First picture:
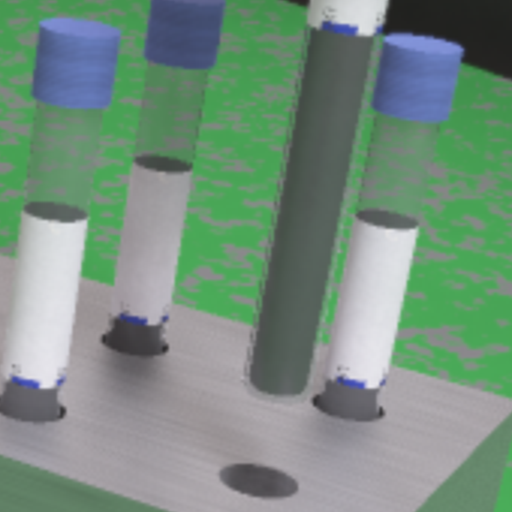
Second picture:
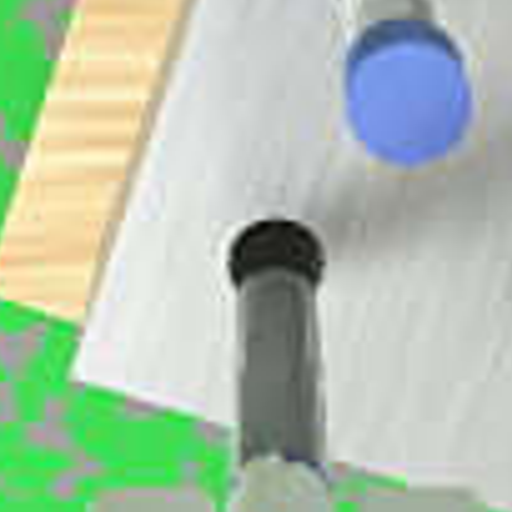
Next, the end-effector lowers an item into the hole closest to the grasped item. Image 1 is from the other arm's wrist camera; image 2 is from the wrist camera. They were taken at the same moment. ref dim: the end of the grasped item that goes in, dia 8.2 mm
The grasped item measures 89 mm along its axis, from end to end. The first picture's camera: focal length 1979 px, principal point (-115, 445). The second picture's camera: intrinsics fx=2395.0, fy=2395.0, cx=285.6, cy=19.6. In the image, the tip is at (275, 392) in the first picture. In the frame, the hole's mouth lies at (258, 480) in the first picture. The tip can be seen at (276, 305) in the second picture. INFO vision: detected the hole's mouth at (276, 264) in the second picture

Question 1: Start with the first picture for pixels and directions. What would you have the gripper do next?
It's lined up and straight, so guide it straight in.
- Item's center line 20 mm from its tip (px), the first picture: (305, 234)
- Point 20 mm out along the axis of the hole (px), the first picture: (287, 329)
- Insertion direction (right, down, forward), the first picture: [-0.10, 0.91, 0.41]
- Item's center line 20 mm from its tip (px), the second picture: (277, 384)
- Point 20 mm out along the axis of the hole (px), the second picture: (276, 336)
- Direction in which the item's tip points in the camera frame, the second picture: [-0.01, -0.23, 0.97]
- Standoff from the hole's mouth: 12 mm
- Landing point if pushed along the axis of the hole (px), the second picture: (276, 264)
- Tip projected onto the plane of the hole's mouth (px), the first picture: (258, 480)
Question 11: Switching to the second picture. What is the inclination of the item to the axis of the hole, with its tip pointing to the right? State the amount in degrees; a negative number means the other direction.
0
